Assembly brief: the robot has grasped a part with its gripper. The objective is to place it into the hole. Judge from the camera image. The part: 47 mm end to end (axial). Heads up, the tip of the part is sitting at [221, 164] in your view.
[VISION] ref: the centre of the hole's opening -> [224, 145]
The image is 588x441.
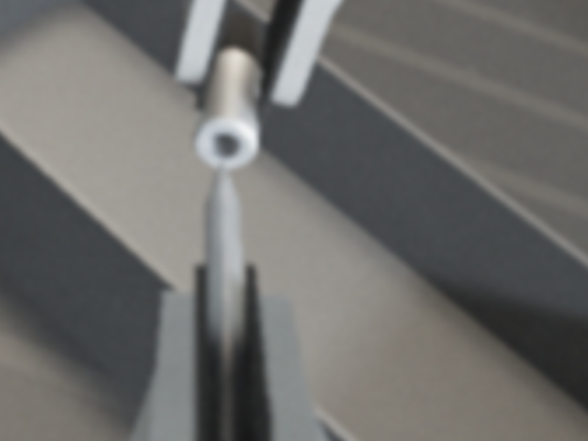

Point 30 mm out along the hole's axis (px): [207, 305]
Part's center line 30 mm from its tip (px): [225, 379]
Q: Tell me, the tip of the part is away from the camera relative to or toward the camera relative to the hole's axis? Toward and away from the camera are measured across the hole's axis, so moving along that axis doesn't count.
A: Toward
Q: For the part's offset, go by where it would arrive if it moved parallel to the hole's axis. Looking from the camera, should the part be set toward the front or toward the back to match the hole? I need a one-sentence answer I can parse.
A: It should be set toward the back.
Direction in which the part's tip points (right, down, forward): [0.07, -0.70, 0.71]
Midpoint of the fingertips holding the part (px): [224, 338]
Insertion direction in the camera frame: [0.17, -0.52, 0.84]
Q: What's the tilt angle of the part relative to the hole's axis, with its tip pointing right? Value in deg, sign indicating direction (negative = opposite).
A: -5.6
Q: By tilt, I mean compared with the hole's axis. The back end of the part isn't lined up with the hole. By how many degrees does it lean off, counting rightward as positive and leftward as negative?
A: +5.6°
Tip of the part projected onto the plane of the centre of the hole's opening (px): [226, 119]
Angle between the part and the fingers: 29.5°
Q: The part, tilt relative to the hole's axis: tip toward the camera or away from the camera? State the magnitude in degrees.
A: Toward, 13.0°
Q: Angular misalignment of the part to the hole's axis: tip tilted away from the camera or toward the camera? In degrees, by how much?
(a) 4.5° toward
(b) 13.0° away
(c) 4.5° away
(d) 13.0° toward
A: d
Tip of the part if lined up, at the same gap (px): [219, 191]
